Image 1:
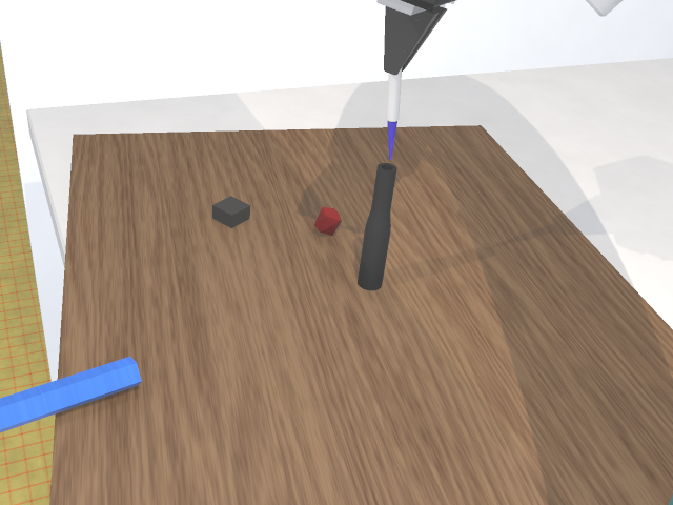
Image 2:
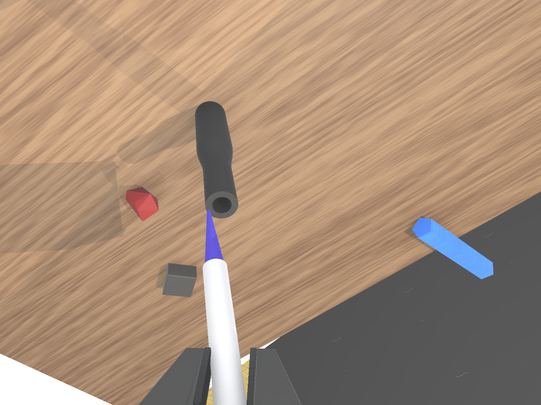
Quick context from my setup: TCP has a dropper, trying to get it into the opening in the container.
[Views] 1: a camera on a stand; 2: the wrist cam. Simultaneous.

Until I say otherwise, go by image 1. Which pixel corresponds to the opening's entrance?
(387, 167)
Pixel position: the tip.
(390, 159)
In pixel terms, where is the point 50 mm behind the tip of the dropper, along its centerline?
(394, 89)
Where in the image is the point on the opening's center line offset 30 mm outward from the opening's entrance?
(393, 126)
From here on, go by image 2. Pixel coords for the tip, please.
(208, 211)
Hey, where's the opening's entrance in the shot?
(221, 205)
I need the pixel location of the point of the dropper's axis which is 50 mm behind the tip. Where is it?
(220, 318)
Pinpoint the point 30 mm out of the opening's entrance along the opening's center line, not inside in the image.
(228, 254)
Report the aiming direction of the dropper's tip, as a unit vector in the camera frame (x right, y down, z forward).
[-0.19, -0.62, 0.76]
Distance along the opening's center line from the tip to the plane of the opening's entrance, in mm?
4 mm
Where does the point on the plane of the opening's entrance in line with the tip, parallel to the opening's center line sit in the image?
(208, 206)
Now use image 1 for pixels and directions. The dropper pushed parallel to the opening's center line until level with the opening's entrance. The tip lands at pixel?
(389, 164)
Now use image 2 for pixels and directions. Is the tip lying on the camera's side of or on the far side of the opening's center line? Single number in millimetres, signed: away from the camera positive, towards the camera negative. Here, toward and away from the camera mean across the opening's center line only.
0
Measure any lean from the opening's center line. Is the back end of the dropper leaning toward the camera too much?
No
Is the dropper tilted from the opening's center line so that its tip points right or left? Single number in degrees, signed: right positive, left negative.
-1
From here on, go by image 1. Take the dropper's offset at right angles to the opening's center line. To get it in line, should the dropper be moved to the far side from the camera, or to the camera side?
To the camera side, 5 mm.
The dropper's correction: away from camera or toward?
Toward the camera.
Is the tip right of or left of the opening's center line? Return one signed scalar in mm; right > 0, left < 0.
1
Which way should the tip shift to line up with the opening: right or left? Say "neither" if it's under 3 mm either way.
neither
